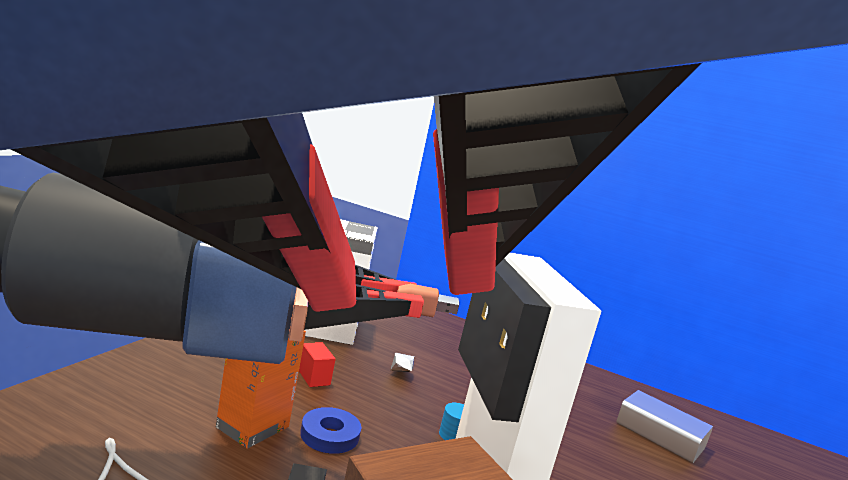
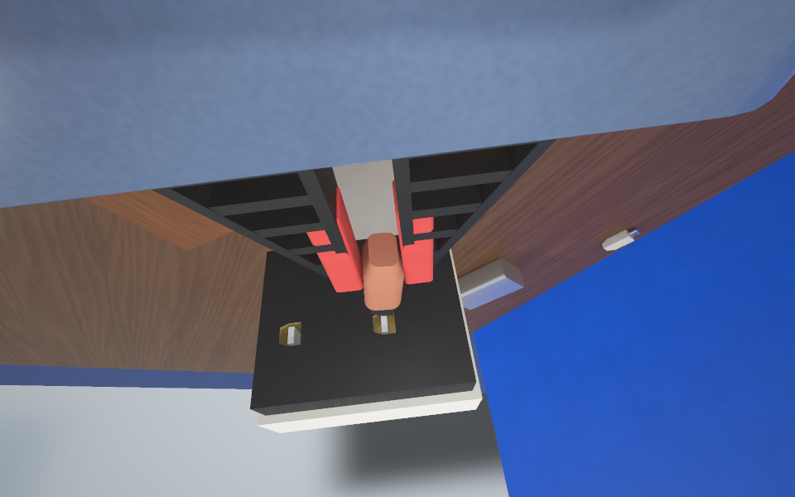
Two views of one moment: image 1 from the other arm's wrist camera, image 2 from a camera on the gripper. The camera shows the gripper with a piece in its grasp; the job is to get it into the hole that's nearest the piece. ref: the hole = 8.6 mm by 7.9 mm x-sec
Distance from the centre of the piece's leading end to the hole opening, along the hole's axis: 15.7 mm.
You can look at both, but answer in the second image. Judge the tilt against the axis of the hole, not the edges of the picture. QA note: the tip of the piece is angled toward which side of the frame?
Left
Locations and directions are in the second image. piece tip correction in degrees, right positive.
7
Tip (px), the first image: (457, 307)
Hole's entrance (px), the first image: (485, 311)
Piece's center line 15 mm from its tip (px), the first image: (430, 302)
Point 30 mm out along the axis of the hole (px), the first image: (432, 304)
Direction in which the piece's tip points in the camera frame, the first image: [0.98, 0.19, 0.09]
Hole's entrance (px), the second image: (384, 322)
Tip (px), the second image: (381, 304)
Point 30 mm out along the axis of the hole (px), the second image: (372, 285)
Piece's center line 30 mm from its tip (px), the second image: (382, 256)
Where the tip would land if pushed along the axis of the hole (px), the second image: (386, 322)
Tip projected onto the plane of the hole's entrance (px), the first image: (484, 311)
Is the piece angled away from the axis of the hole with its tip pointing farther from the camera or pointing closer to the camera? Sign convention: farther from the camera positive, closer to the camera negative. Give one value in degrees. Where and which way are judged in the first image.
-7
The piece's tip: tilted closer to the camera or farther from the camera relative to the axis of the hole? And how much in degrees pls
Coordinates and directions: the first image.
Closer, 7°
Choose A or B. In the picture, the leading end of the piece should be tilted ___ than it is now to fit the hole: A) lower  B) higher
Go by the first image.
B
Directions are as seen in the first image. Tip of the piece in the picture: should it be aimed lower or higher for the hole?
higher
